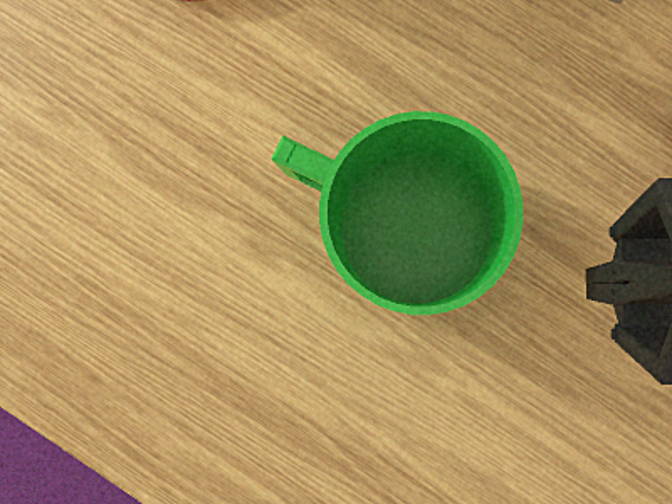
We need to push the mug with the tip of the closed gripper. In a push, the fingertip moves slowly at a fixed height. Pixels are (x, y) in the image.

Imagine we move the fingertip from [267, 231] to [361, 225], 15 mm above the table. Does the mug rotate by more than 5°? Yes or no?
No
